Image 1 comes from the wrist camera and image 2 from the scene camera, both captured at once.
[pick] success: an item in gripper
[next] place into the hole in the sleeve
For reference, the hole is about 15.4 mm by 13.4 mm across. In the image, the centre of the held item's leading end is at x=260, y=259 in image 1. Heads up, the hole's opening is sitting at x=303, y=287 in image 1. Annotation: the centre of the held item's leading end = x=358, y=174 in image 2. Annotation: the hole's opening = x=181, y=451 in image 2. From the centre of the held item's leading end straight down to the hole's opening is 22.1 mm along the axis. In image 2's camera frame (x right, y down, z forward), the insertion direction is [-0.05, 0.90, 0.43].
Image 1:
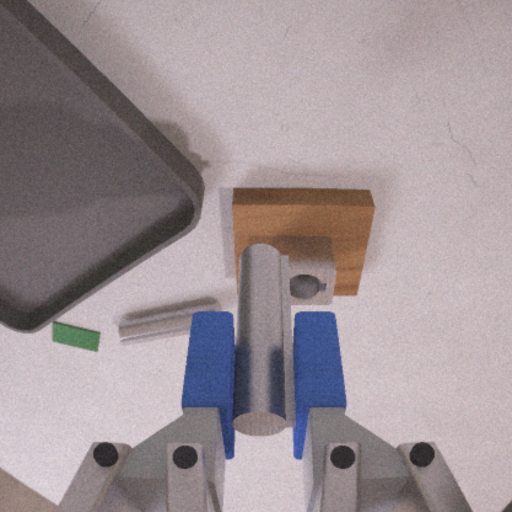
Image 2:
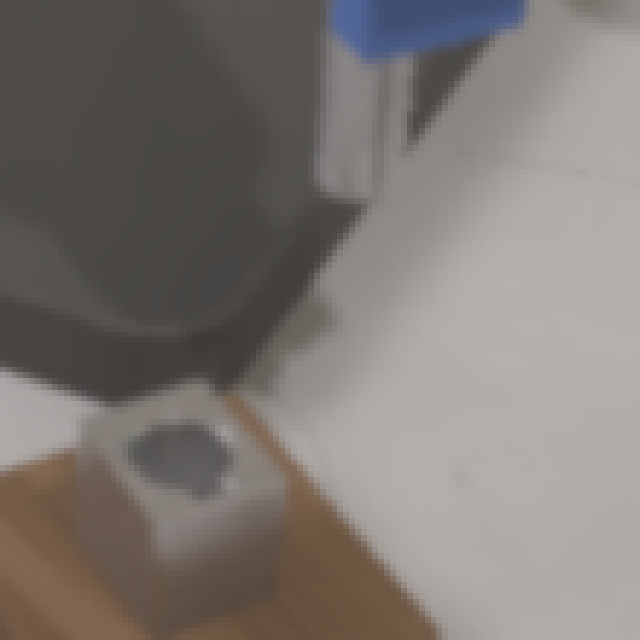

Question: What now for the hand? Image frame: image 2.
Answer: Shift the item 21 mm left and 33 mm to the near side. Then slide it straight in.
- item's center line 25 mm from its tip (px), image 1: x=260, y=326
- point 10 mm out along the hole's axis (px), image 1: x=305, y=307
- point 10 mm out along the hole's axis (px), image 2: x=184, y=390
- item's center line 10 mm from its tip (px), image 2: x=363, y=113
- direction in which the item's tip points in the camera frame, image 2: [-0.05, 0.90, 0.43]
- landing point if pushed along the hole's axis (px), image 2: x=348, y=306
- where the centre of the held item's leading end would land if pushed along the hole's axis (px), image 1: x=260, y=212

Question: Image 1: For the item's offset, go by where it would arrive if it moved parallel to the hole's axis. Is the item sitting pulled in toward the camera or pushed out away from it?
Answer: Pulled in toward the camera, 36 mm.

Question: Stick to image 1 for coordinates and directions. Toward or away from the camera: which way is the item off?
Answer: Toward the camera

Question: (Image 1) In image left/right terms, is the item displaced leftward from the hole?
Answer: Yes

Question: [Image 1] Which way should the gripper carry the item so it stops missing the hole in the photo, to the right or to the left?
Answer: It should carry it to the right.
